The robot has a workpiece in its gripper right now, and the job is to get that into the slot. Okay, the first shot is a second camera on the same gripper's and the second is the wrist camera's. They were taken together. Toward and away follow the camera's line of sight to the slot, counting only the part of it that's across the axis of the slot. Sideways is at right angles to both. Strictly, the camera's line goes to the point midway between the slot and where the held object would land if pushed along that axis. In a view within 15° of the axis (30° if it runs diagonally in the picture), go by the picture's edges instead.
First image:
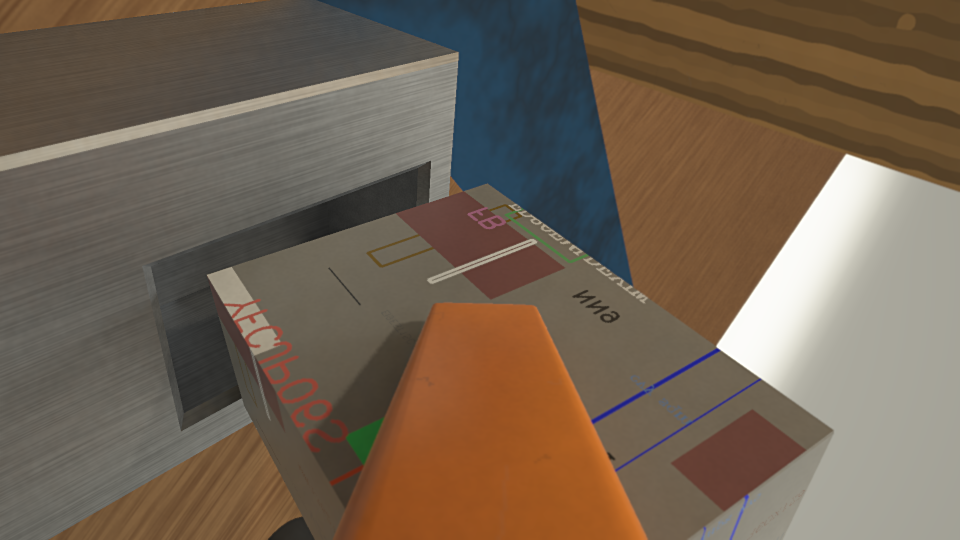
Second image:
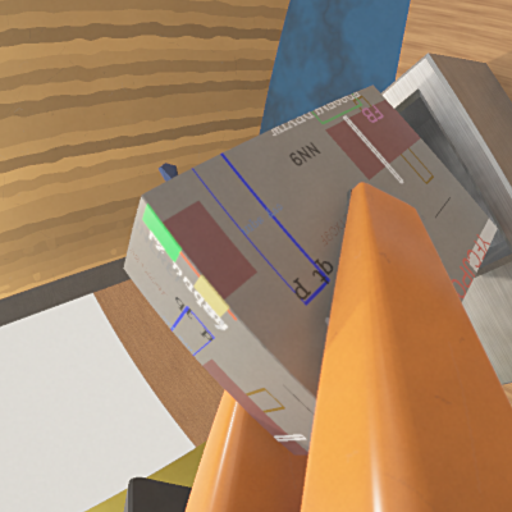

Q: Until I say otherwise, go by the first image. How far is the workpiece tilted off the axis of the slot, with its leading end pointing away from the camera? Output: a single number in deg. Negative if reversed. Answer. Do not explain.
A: 9.3
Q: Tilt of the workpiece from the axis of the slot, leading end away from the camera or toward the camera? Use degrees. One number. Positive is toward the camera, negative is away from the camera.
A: -9.3
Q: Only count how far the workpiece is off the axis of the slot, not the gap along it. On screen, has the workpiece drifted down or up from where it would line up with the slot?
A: Up
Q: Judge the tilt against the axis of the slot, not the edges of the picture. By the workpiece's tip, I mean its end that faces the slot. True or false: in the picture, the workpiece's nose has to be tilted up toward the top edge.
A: False
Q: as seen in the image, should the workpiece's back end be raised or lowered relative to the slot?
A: it should be raised.
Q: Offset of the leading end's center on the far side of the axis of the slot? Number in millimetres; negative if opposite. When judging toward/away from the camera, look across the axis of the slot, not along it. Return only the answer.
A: 4.8
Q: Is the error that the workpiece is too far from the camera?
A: Yes
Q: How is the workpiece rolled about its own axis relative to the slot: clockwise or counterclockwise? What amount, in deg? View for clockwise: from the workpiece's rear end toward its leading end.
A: 4.7° counterclockwise
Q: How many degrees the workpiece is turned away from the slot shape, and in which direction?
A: 4.7° counterclockwise
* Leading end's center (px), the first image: (368, 291)
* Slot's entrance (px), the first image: (315, 286)
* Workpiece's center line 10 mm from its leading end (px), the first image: (391, 317)
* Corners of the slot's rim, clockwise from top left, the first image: (156, 271), (424, 171), (418, 295), (189, 418)
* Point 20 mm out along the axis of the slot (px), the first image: (378, 332)
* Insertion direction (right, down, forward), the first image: [-0.74, -0.43, 0.52]
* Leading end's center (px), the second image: (403, 184)
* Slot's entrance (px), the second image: (426, 198)
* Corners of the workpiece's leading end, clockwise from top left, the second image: (373, 84), (497, 227), (428, 270), (319, 146)
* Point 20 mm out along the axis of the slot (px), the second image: (394, 212)
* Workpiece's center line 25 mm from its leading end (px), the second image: (366, 219)
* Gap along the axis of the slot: 8.3 mm
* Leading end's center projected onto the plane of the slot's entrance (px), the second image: (416, 179)
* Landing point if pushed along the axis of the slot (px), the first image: (343, 273)
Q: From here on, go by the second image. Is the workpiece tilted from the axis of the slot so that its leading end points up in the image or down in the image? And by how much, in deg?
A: 13.4° up
